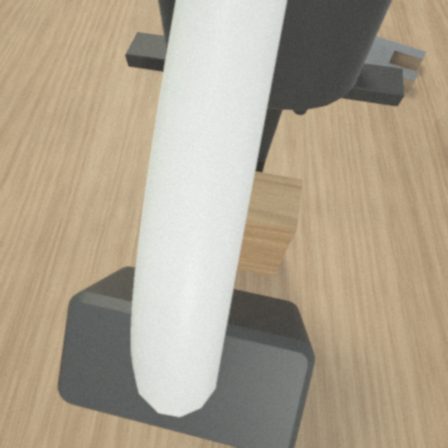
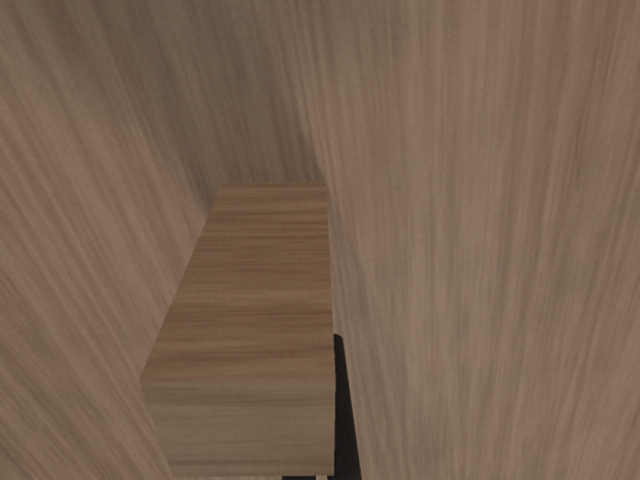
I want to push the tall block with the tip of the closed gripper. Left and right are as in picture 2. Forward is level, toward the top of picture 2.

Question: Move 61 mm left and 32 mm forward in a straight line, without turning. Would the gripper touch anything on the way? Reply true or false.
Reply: true
